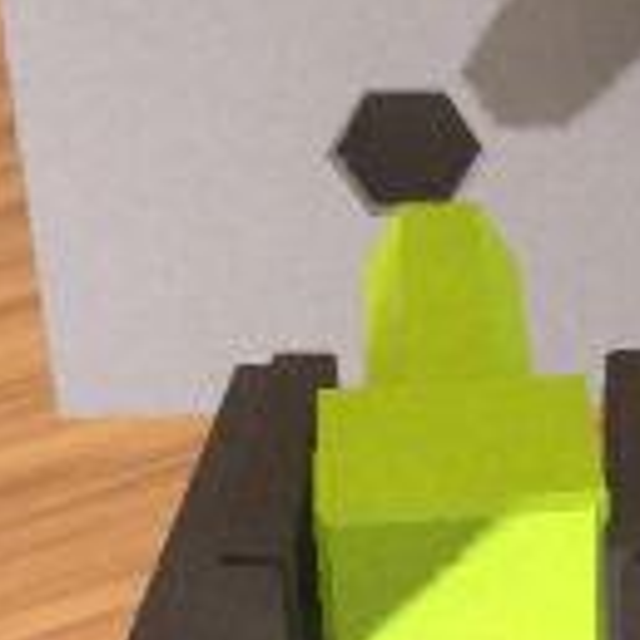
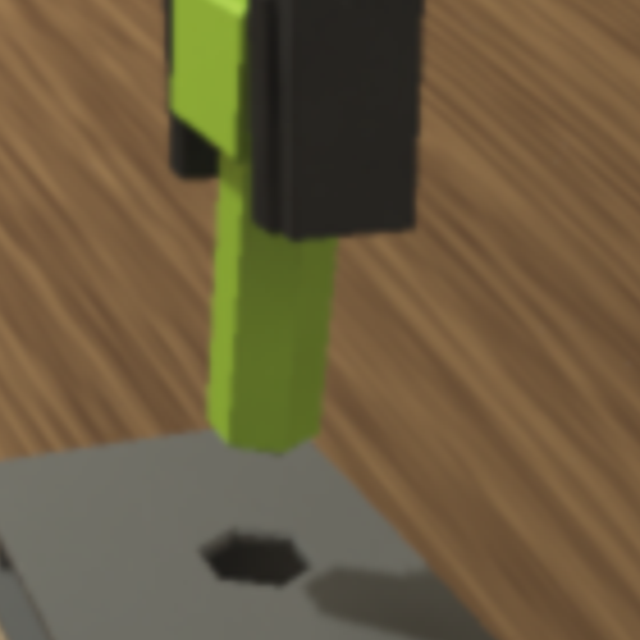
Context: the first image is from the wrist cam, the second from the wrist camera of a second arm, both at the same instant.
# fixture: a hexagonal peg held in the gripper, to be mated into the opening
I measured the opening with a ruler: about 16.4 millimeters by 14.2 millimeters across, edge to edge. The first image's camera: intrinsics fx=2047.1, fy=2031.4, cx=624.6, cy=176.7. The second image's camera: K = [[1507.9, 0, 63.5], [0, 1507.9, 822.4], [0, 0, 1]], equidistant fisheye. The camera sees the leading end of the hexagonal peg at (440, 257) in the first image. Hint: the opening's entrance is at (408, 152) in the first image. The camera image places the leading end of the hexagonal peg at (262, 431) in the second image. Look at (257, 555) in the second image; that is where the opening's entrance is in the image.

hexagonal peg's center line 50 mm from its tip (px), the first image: (461, 544)
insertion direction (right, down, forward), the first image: [-0.06, -0.44, 0.90]
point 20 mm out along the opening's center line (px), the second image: (262, 430)
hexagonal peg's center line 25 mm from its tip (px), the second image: (275, 259)
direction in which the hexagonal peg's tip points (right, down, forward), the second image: [0.00, 0.73, 0.68]
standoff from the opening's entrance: 22 mm
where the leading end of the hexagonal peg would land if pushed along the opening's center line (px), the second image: (257, 570)
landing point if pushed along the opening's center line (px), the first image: (445, 165)

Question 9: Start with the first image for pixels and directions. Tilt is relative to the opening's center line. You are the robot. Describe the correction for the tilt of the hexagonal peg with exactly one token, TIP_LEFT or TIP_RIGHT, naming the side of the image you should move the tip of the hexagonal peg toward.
TIP_RIGHT

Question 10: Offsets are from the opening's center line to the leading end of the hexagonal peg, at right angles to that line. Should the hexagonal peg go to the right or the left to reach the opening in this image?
The left

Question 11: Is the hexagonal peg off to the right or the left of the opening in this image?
The right

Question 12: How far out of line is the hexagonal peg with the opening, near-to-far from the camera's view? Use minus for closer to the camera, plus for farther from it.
+1 mm

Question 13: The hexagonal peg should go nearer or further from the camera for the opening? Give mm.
Nearer, 1 mm.

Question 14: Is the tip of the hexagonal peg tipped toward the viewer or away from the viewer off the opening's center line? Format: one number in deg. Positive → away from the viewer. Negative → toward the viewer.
1

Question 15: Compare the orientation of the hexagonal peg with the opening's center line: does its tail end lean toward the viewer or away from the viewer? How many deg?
toward, 1°

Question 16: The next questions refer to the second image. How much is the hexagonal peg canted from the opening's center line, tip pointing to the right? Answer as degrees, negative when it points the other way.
-2

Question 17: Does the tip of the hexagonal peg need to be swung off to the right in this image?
Yes.

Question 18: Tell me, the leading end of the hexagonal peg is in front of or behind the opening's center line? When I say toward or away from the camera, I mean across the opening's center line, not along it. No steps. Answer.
in front

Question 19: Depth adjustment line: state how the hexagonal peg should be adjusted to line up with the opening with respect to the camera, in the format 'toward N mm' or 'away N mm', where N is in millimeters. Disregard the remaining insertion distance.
away 4 mm
